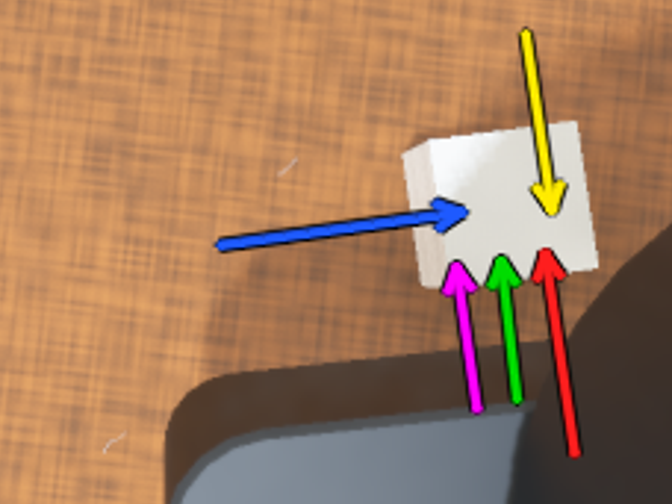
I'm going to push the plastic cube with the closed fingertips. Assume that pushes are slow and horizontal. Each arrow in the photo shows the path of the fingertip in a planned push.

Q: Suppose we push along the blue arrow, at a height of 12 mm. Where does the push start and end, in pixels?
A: From [221, 245] to [461, 212]

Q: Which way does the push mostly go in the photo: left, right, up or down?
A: right

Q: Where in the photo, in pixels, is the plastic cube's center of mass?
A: [494, 207]

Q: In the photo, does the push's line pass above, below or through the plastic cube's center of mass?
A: Through it

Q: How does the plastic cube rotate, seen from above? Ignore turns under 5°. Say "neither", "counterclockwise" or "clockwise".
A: neither
